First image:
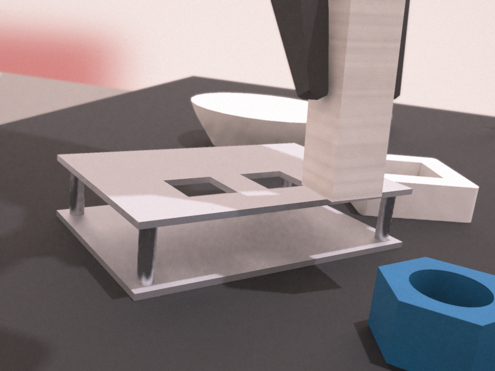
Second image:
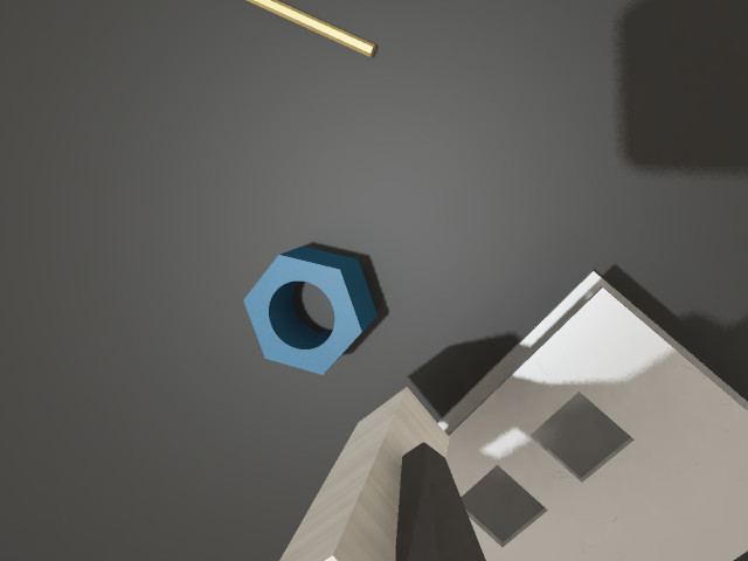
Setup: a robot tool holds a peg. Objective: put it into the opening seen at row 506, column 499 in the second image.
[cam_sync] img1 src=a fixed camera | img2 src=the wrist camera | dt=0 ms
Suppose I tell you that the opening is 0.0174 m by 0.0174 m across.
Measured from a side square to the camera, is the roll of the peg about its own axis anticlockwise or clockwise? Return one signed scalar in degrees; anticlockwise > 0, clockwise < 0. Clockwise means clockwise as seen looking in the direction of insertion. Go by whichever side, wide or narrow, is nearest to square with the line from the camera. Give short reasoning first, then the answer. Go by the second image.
Across its tip, its midline runs from (382, 404) to (424, 455)
Square to the camera, that would run from (372, 417) to (434, 442)
So it's rolled about 30° clockwise
Answer: -30
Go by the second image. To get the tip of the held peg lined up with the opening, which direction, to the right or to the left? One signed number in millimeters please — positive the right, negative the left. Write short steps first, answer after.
Tip at (403, 430), opening at (499, 506)
Gap along the axis ≈ 6.8 mm
Pushed straight in, it lands at (408, 418)
Its miss has a component of 110.4 px to the left
Scale that way ≈ 3.82 px/mm
Offset = 110.4 / 3.82 = 28.9 mm
Answer: 28.9
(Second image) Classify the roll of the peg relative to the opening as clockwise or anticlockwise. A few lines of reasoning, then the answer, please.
Across its tip, its midline runs from (382, 404) to (424, 455)
Matched to the opening, that would run from (378, 408) to (428, 452)
So it's rolled about 9° clockwise
Answer: clockwise
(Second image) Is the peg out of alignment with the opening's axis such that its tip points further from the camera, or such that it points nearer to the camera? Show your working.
If it were straight, the peg would be seen about 30° from end-on
It's seen about 28° from end-on
Its back end leans 30 - 28 = 2° nearer to the camera, so its tip points further from the camera
Answer: further
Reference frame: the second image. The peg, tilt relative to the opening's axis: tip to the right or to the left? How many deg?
left, 3°
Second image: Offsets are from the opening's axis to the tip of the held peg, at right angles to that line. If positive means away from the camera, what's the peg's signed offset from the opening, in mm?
-17.0 mm
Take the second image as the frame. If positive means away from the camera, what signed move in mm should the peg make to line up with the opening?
+17.0 mm
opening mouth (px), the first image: (274, 179)
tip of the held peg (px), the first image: (340, 190)
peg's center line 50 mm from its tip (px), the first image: (358, 14)
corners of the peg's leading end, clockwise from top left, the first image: (301, 184), (348, 180), (381, 196), (331, 201)
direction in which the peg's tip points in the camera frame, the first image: [-0.05, 0.95, 0.29]
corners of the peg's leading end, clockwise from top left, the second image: (358, 422), (406, 386), (449, 437), (399, 472)
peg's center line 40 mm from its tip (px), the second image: (367, 525)
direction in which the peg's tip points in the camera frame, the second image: [0.22, -0.19, 0.96]
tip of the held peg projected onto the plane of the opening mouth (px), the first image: (337, 212)
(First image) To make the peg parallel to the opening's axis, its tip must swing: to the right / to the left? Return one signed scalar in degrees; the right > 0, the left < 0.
-3
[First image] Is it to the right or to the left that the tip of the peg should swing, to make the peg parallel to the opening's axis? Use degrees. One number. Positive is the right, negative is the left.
-3
